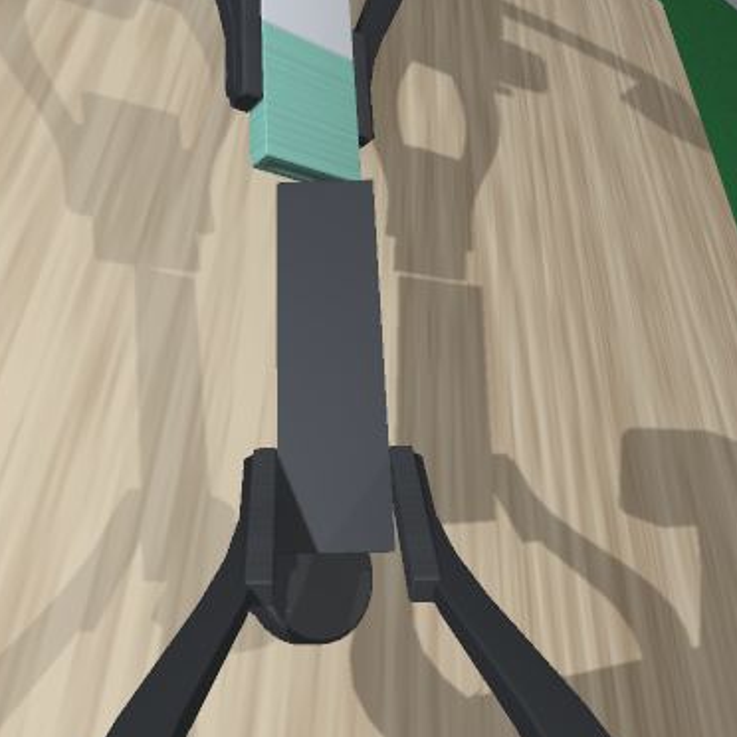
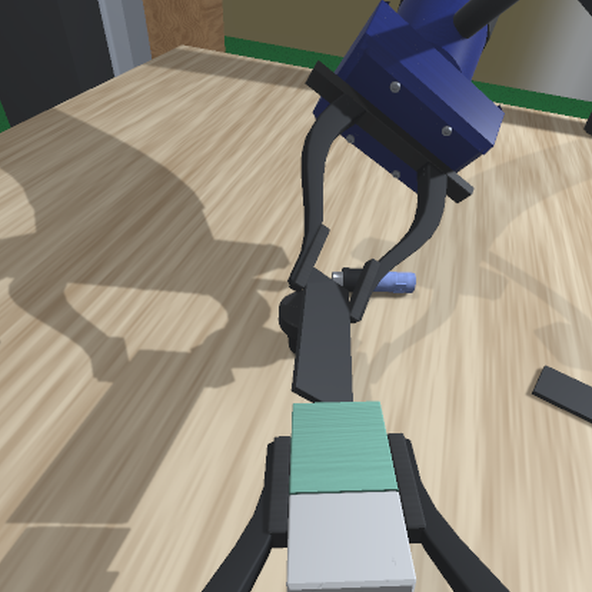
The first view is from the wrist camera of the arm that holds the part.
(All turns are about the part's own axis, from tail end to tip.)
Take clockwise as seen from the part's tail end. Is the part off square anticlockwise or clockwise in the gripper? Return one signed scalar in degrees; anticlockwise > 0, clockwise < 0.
2.4
